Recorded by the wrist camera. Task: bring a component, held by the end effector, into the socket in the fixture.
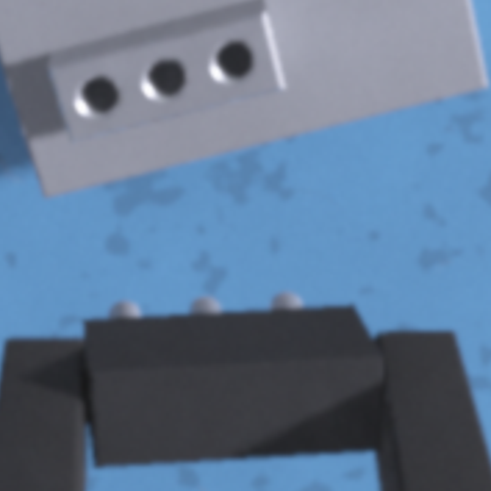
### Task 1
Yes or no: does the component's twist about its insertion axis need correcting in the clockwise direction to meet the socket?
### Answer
No
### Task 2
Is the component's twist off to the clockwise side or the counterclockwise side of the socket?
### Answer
clockwise
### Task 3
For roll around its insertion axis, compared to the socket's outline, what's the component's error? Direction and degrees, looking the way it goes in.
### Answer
Clockwise 13.8°
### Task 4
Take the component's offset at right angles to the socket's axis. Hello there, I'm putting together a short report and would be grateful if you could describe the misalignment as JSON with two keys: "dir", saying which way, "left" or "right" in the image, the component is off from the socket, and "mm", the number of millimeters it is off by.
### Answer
{"dir": "right", "mm": 2.5}
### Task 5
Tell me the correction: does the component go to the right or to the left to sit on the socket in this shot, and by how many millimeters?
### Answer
To the left, 2.5 millimeters
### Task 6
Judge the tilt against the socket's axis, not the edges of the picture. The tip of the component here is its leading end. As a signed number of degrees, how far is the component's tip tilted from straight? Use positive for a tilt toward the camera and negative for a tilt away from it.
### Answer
-5.0°
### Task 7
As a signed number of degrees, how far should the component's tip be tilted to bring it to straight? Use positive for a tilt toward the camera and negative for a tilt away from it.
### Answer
+5.0°
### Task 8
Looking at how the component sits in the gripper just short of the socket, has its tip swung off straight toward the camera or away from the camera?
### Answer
Its tip has swung 5.0° away from the camera.
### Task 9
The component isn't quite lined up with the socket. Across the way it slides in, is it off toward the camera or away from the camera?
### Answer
away
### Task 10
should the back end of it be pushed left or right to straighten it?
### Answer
left
